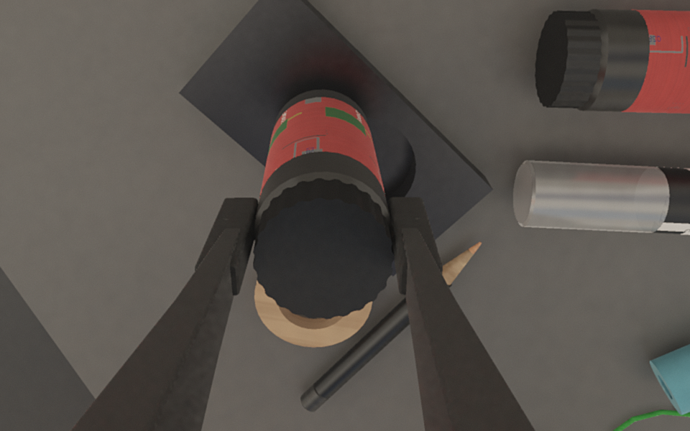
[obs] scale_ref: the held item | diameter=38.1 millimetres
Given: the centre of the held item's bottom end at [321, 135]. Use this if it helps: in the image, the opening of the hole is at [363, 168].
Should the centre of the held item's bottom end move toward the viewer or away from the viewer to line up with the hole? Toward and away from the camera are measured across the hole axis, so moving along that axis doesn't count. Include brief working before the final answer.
Leading end at [321, 135], hole at [363, 168]
Gap along the axis ≈ 8.7 mm
Pushed straight in, it lands at [322, 128]
Its miss has a component of 40.1 px toward the viewer
Scale that way ≈ 2.29 px/mm
Offset = 40.1 / 2.29 = 17.5 mm
Answer: away
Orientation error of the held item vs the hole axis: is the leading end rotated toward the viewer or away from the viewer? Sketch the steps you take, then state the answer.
If it were straight, the held item would be seen about 18° from end-on
It's seen about 20° from end-on
Its rear end leans 20 - 18 = 2° away from the viewer, so its leading end points toward the viewer
Answer: toward
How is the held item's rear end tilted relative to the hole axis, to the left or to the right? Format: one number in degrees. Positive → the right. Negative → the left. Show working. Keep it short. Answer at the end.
Leading end at [321, 135]
50 mm back along its center line: [322, 187]
If it were straight, that would be at [316, 182]
The difference has a component of 5.4 px to the right
At about 3.11 px/mm, that's 5.4 / 3.11 = 1.7 mm
Its rear end leans asin(1.7 / 50) = 2° that way, so its leading end points to the left
Answer: 2
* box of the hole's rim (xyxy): [311, 118, 415, 215]
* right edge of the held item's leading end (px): [364, 134]
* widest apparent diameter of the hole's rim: 104 px
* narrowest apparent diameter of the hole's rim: 97 px
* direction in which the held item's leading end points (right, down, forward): [-0.04, -0.45, 0.89]
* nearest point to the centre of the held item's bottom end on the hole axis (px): [364, 176]
